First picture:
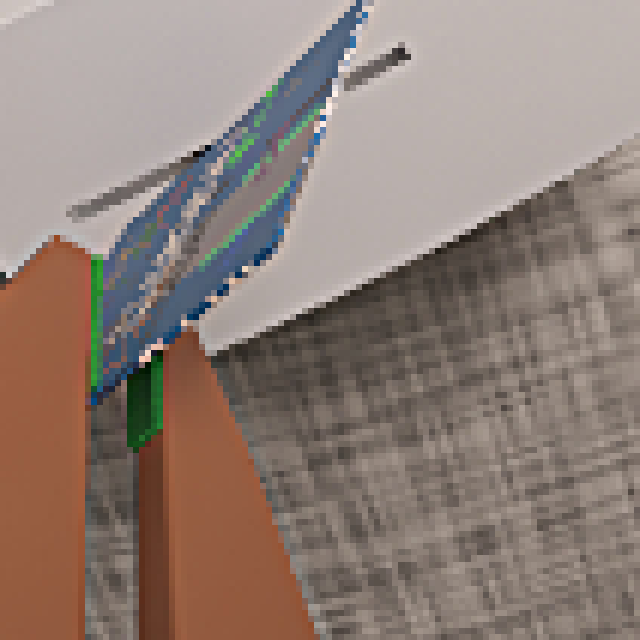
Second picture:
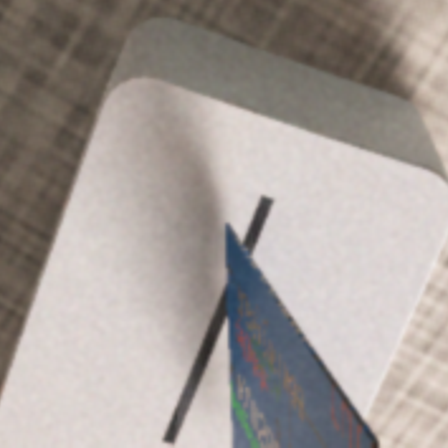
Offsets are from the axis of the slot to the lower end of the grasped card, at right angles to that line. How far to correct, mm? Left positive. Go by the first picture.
1.8 mm

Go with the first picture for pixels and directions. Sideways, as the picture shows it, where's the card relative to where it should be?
Too far right

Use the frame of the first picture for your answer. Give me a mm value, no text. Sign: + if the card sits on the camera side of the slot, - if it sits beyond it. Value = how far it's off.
5.6

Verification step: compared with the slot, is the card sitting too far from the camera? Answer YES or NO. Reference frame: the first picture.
NO

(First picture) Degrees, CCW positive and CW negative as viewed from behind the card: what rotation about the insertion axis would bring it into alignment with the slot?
-20°

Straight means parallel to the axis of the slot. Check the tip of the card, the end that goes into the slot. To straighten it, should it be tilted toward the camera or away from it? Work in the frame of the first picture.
Toward the camera

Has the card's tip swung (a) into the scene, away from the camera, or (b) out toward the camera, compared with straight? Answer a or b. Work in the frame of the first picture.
a

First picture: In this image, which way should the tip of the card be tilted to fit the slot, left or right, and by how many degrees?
Left, 12 degrees
